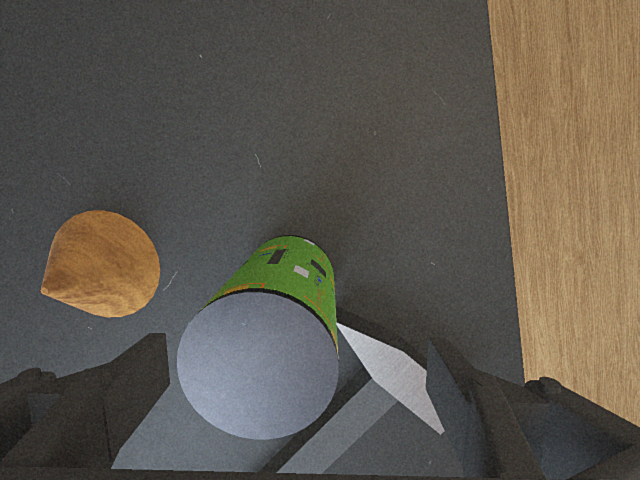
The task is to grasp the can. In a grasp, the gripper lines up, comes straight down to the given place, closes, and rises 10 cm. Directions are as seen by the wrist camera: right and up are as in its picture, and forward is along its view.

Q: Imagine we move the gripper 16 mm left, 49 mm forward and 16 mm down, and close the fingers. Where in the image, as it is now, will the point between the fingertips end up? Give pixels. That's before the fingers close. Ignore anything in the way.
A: [269, 358]

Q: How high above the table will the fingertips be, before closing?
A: 100 mm

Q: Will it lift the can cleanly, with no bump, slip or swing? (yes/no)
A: yes
